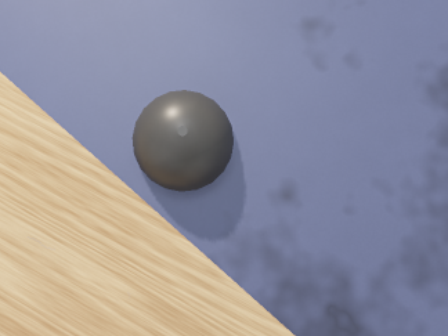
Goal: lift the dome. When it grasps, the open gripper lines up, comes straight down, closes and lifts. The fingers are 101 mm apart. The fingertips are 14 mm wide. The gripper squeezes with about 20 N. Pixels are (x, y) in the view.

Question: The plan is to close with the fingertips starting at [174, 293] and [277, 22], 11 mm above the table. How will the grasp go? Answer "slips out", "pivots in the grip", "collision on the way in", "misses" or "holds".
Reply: slips out
